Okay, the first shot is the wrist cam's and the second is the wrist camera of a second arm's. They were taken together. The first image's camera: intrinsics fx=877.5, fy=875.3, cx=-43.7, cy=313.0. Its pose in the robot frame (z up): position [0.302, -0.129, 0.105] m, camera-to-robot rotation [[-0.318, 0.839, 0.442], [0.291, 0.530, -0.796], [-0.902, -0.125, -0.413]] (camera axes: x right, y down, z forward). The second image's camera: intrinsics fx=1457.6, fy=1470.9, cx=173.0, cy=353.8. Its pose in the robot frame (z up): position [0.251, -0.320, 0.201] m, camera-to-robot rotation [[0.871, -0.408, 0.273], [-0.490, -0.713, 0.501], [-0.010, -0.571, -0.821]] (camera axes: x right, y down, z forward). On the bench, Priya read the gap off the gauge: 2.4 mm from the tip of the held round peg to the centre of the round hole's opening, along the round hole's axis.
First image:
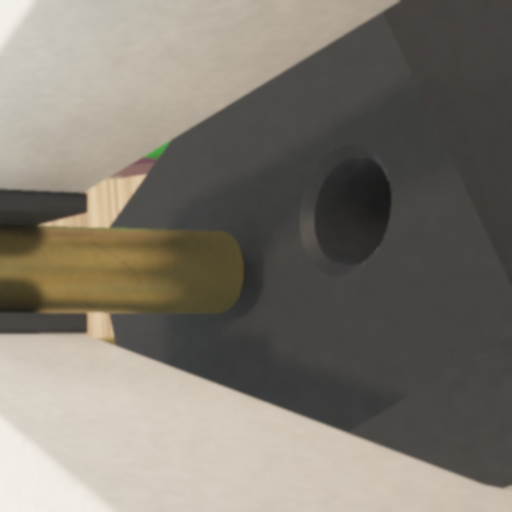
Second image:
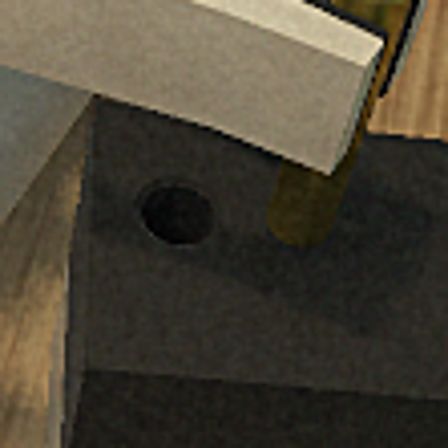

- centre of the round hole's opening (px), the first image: (342,210)
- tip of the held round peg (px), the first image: (228,272)
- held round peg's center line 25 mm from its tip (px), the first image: (36,269)
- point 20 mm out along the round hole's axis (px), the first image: (169,195)
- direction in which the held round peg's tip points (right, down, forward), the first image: [0.95, 0.00, 0.30]
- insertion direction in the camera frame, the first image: [0.96, 0.04, 0.27]
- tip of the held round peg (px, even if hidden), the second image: (296,227)
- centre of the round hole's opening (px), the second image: (179,210)
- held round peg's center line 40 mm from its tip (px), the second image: (365,16)
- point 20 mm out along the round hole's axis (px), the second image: (203,117)
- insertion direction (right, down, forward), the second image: [-0.16, 0.56, 0.81]
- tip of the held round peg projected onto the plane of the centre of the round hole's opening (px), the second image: (292,237)
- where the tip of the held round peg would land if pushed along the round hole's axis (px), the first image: (245,273)
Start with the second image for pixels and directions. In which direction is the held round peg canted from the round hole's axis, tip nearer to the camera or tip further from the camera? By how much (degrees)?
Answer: nearer, 3°
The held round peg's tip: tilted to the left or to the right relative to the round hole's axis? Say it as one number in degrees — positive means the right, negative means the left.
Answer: 1
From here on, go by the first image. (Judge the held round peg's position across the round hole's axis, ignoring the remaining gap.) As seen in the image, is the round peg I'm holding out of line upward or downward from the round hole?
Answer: downward
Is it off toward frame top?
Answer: No
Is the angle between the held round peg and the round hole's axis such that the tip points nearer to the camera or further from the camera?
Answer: further
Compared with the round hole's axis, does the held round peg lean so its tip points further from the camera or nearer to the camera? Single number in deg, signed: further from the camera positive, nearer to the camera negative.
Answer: 2
